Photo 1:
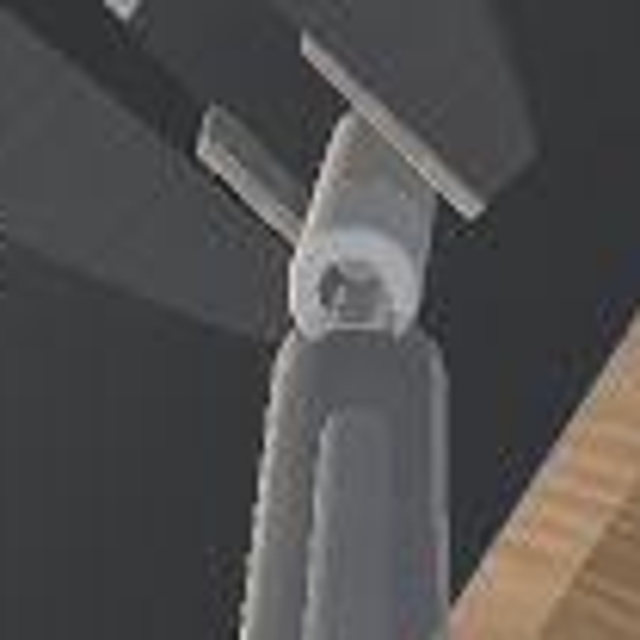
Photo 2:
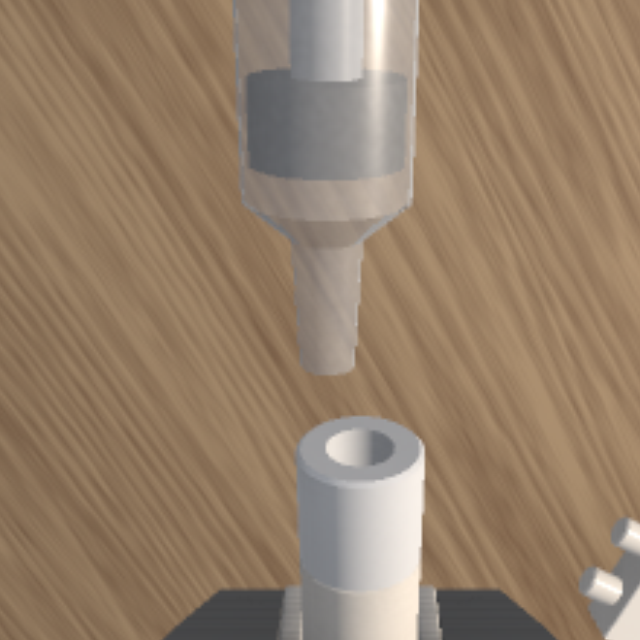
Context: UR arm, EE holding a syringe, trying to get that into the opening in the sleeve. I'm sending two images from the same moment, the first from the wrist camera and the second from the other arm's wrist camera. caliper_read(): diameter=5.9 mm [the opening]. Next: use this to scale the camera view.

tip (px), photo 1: (363, 303)
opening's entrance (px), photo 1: (353, 292)
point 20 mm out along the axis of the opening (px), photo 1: (330, 389)
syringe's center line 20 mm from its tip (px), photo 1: (356, 427)
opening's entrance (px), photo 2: (360, 447)
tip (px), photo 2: (327, 364)
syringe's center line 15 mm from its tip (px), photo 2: (326, 176)
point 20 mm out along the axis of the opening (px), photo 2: (360, 222)
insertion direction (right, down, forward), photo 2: [0.00, 0.84, 0.54]
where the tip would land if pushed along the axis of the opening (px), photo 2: (328, 451)
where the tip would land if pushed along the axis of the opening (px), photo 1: (371, 266)
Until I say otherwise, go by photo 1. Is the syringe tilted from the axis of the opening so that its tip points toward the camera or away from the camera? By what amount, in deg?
3.5° toward
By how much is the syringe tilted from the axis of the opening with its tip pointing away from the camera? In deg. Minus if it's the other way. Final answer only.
-3.5
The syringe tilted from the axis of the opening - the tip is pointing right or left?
left
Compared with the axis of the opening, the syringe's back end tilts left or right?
right
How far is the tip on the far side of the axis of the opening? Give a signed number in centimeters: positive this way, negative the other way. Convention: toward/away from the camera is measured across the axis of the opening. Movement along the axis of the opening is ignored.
-0.26
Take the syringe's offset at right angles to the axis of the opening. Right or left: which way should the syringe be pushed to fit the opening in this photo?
It should be pushed to the left.
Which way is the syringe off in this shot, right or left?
It's off to the right.
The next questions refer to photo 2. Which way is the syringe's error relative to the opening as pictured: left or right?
Left
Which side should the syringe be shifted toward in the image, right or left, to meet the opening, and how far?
Right, 2.7 mm
